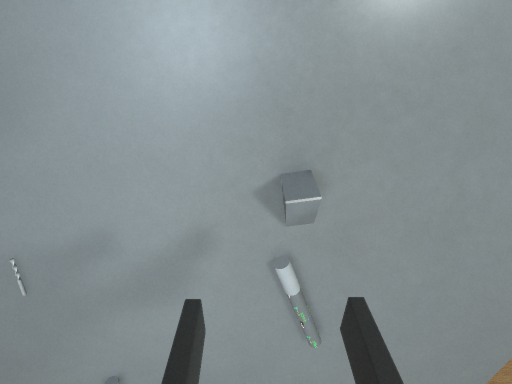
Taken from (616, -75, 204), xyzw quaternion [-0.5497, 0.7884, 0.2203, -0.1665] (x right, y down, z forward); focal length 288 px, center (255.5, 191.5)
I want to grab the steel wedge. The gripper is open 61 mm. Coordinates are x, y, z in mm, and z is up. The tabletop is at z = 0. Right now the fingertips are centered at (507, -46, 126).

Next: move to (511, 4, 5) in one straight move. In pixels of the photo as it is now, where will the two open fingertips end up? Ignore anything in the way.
(165, 194) and (240, 193)

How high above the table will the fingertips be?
5 mm

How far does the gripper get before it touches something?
All the way

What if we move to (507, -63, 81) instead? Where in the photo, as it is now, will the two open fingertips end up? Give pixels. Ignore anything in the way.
(242, 236) and (351, 235)

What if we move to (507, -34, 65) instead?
(198, 232) and (296, 231)

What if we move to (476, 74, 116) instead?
(42, 376) and (147, 374)

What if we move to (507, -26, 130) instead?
(160, 334) and (301, 332)
